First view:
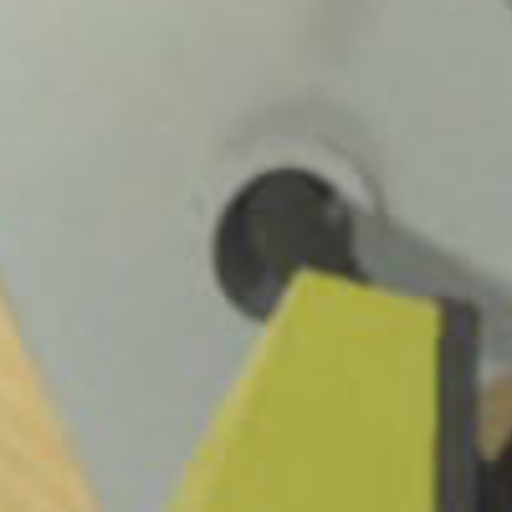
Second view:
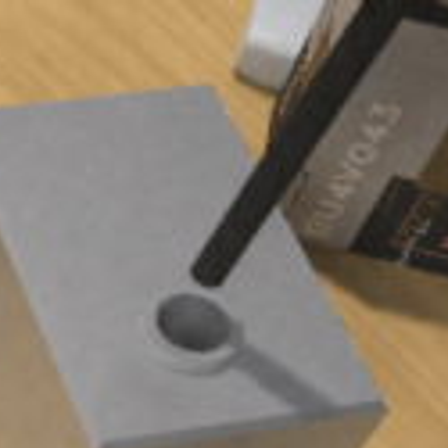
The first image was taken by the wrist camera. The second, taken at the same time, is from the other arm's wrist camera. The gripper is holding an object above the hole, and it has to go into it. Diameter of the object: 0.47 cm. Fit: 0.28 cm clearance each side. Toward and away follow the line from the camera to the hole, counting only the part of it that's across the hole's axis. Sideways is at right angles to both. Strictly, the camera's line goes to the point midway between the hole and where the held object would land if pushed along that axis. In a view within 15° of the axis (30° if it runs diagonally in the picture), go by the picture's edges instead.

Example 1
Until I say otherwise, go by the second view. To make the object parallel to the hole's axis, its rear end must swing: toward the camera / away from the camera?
Toward
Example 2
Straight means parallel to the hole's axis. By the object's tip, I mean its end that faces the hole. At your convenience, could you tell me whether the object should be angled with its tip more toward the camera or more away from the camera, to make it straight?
Away
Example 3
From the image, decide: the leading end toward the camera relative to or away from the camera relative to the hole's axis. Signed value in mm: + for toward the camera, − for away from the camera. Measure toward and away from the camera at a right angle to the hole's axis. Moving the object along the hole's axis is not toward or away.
-3
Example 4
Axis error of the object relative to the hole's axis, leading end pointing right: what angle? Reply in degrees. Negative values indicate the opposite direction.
-6
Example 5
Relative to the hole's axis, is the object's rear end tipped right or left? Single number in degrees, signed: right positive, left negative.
6
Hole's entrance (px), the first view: (284, 245)
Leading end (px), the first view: (281, 210)
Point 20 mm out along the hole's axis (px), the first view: (295, 358)
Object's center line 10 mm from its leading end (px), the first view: (304, 252)
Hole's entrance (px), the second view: (193, 322)
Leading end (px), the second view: (206, 275)
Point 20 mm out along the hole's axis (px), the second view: (259, 195)
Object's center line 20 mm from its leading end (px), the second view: (295, 141)
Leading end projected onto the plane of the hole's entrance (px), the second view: (193, 302)
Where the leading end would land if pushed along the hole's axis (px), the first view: (279, 189)
